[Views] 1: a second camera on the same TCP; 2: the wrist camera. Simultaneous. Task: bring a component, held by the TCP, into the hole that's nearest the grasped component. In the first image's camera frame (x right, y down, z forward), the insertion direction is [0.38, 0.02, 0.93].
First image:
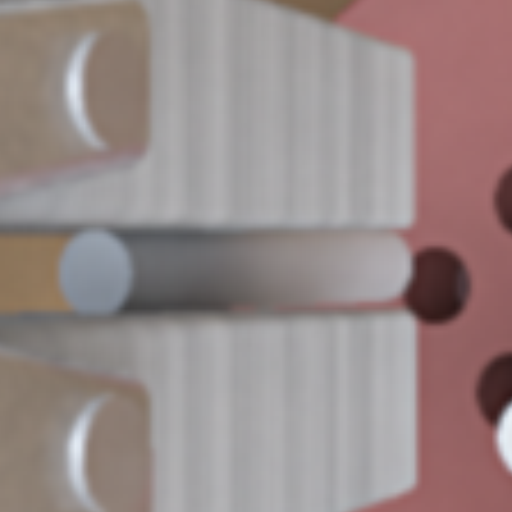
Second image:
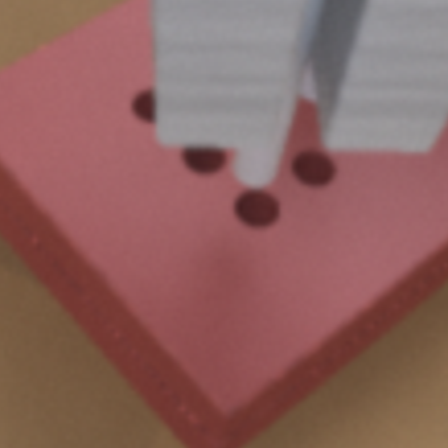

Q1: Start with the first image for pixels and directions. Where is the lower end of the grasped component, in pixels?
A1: (379, 265)

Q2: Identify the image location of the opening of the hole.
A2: (435, 285)

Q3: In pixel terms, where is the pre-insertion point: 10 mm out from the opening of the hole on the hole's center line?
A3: (346, 287)

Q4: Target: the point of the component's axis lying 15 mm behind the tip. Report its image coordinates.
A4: (229, 269)

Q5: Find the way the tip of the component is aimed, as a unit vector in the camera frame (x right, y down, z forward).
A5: [0.38, 0.01, 0.93]

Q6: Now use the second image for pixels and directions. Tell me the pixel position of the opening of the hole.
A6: (257, 208)

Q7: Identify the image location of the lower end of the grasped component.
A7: (254, 168)

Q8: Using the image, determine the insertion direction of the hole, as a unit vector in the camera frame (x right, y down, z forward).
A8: [-0.01, 0.60, 0.80]

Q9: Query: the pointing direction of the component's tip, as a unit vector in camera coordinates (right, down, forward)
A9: [-0.02, 0.60, 0.80]

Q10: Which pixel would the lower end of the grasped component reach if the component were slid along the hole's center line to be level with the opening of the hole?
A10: (244, 207)

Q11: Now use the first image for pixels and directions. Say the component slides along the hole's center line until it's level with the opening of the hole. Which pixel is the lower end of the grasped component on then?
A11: (436, 264)
